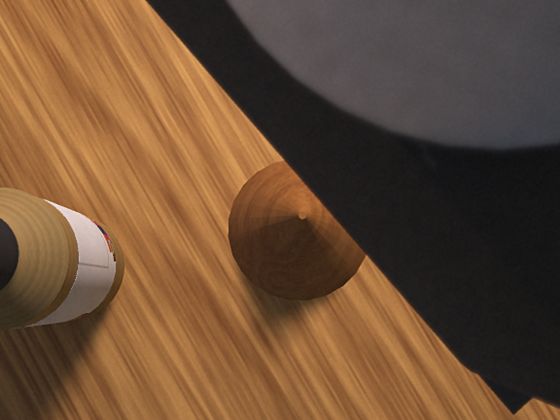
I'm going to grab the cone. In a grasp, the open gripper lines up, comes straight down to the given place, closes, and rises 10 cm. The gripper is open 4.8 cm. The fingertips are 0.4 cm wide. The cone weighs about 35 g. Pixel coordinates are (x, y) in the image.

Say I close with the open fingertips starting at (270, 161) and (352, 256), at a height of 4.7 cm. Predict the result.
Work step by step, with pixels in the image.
Way in: clear.
The fingers overlap it by 0.2 cm from their tips.
They meet a corner or a slope.
That's too steep for friction to hold.
Answer: It slips out as the fingers close.
